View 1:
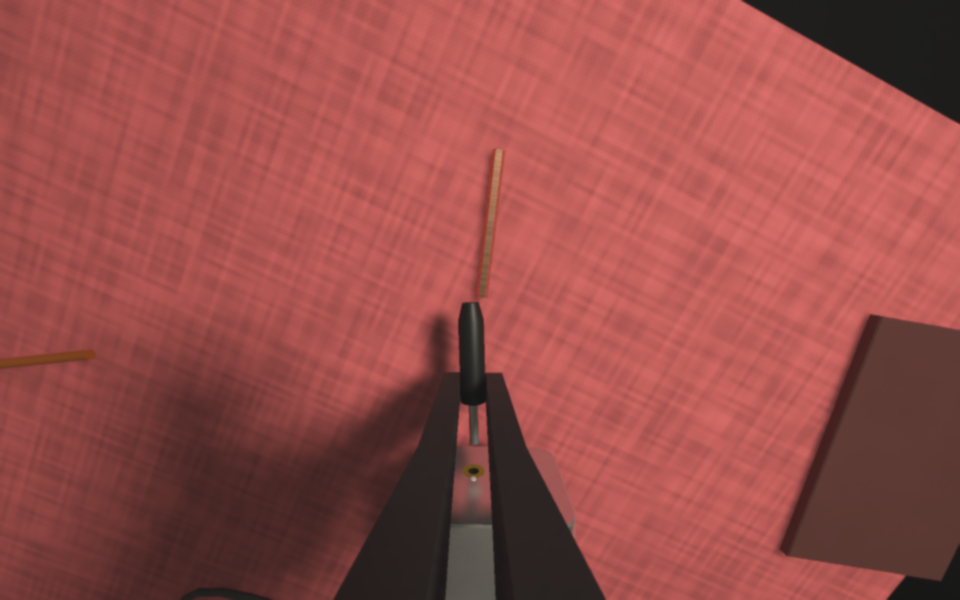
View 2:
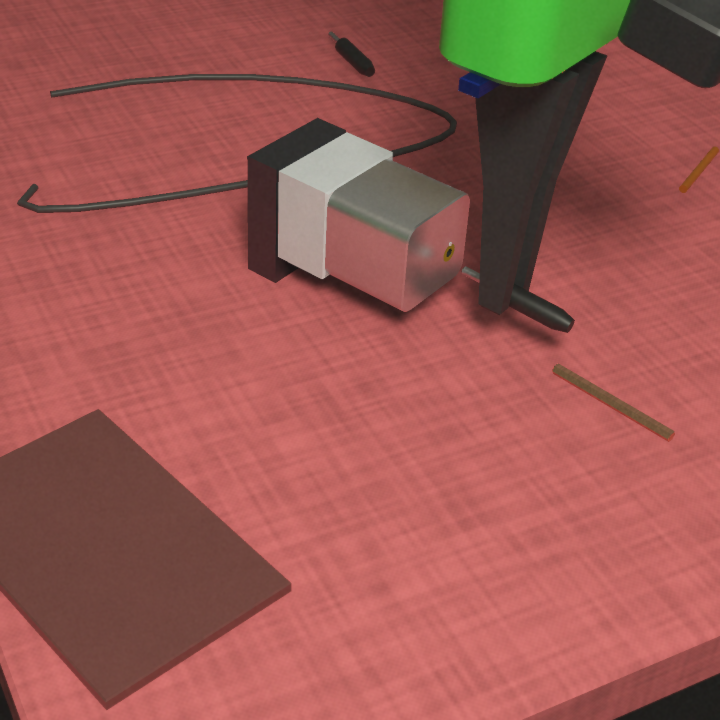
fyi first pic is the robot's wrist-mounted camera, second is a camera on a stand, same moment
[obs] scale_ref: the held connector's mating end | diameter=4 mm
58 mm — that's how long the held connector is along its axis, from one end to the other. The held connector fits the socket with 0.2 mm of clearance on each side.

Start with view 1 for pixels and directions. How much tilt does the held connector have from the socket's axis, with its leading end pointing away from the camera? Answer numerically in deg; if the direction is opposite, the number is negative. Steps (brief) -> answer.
If it were straight, the held connector would be seen about 59° from end-on
It's seen about 64° from end-on
Its rear end leans 64 - 59 = 5° away from the camera, so its leading end points toward the camera
=> -5

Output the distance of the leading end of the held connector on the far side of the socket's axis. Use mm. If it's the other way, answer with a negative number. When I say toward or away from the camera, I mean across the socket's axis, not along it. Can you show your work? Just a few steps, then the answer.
View 1: leading end at (474, 443), socket at (473, 471)
View 2: leading end at (463, 269), socket at (449, 252)
Let g be the gap along the axis, d the offset away from view 1's camera, and s the offset to the right in view 1
s ≈ 0.2 mm
In view 1 it looks 10.3 mm out along the axis: 0.82 g + 0.57 d = 10.3
In view 2 it looks 4.2 mm across the axis (down is positive): 0.79 d + 0.61 s = 4.2
Solving: g = 9.0 mm, d = 5.2 mm
=> 5.2

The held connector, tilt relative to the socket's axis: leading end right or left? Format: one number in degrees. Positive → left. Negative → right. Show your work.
Leading end at (474, 443)
50 mm back along its center line: (471, 323)
If it were straight, that would be at (476, 325)
The difference has a component of 5.7 px left
At about 2.56 px/mm, that's 5.7 / 2.56 = 2.2 mm
Its rear end leans asin(2.2 / 50) = 3° that way, so its leading end points right
=> -3

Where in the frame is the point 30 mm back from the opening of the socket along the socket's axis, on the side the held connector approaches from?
(474, 401)

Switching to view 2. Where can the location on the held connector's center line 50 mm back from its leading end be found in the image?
(555, 317)

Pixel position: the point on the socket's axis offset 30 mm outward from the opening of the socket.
(502, 277)

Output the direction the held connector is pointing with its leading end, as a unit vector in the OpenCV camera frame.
[-0.80, -0.46, 0.38]

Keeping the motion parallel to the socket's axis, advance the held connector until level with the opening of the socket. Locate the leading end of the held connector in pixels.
(447, 262)

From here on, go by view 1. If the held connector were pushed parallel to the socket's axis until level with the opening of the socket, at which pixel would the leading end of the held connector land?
(474, 463)
